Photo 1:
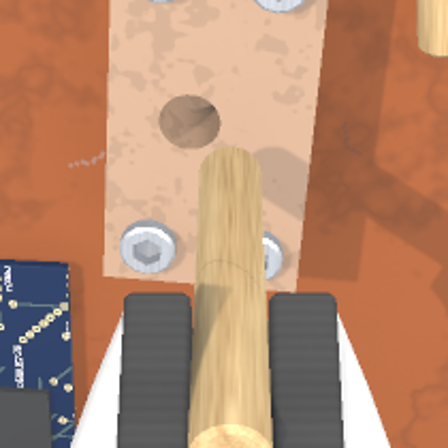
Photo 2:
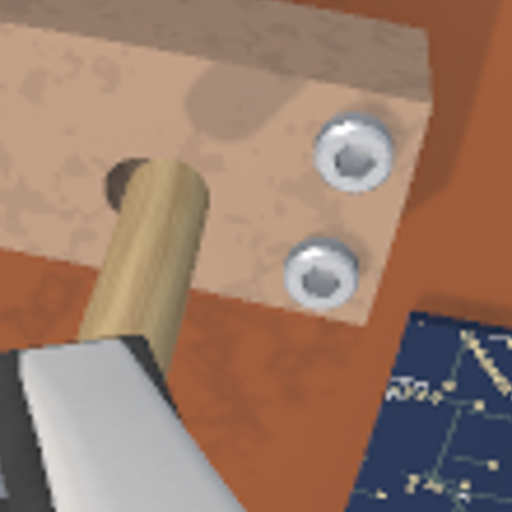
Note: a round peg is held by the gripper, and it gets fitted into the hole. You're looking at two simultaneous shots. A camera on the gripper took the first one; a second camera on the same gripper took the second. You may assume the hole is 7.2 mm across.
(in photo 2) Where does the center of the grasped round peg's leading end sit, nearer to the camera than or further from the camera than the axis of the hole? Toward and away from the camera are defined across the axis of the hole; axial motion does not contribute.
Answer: Nearer
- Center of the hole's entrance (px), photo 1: (189,122)
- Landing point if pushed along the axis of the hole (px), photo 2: (178,148)
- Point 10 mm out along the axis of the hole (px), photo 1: (182,165)
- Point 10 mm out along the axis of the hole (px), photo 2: (125,263)

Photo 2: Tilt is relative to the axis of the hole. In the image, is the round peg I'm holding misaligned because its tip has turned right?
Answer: Yes

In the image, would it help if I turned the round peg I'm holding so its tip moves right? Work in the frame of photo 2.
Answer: No
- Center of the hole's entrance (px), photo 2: (143,191)
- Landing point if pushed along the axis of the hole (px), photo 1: (232,144)
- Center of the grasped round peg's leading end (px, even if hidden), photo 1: (230,171)
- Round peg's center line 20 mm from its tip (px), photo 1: (230,270)
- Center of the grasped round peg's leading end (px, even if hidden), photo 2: (169,192)

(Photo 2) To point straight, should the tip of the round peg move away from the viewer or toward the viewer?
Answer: toward

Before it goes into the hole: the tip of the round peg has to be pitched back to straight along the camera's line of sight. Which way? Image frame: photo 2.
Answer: Toward the lens
